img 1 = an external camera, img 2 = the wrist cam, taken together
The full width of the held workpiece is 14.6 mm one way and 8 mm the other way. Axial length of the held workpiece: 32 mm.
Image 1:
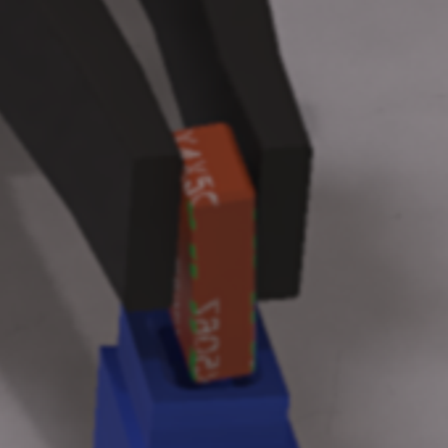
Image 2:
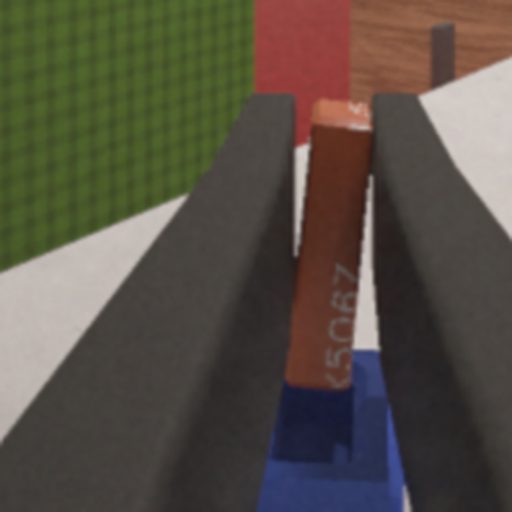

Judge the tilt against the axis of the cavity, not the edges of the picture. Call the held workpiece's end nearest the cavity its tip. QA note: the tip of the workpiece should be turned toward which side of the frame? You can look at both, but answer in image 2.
Right

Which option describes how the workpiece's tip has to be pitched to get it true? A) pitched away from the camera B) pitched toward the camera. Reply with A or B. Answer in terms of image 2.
A

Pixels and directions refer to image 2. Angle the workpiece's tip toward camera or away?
away

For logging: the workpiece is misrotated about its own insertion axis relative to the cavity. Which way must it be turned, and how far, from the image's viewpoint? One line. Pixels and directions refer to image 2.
clockwise 3 degrees

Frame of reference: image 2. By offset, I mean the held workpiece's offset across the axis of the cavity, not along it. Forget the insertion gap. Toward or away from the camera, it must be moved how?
Toward the camera

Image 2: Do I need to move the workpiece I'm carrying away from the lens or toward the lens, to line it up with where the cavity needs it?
I need to move it toward the lens.

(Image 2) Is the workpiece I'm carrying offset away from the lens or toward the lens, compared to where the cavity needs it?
It's offset away from the lens.
